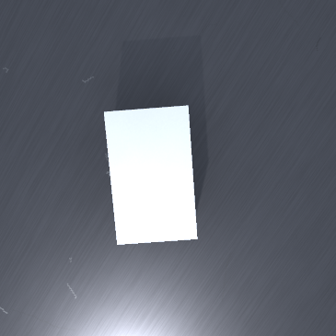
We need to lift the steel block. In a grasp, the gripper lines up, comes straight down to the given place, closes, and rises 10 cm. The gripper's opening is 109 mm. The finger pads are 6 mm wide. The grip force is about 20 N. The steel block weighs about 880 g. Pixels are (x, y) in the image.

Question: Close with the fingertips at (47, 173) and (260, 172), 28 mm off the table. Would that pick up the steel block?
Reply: Yes
